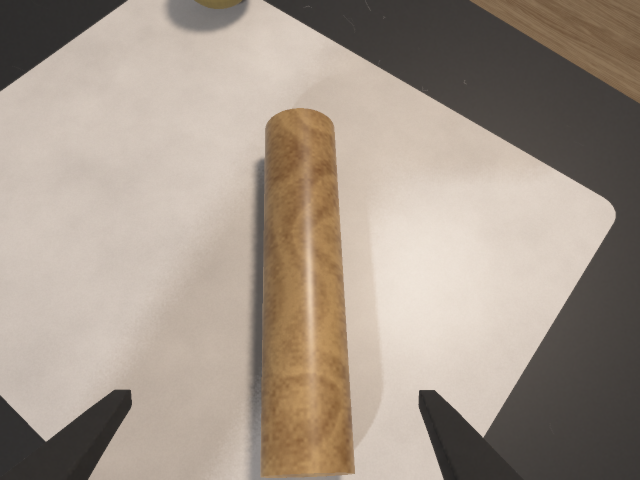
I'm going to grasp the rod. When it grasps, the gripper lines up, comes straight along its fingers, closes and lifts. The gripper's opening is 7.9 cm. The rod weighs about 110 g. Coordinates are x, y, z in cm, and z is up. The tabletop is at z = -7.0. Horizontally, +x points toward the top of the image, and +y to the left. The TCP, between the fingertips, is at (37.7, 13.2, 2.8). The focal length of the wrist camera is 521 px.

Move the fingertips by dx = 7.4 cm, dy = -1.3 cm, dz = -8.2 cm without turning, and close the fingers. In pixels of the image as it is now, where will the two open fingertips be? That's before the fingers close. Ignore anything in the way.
(236, 267) and (401, 268)

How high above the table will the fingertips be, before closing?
1.6 cm

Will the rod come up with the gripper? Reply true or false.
true

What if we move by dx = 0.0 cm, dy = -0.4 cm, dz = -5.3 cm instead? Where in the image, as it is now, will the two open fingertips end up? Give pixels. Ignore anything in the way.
(186, 422) and (402, 422)

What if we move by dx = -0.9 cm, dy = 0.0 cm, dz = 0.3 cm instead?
(122, 428) and (423, 428)

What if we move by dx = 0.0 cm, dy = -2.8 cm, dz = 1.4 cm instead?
(225, 388) and (537, 388)
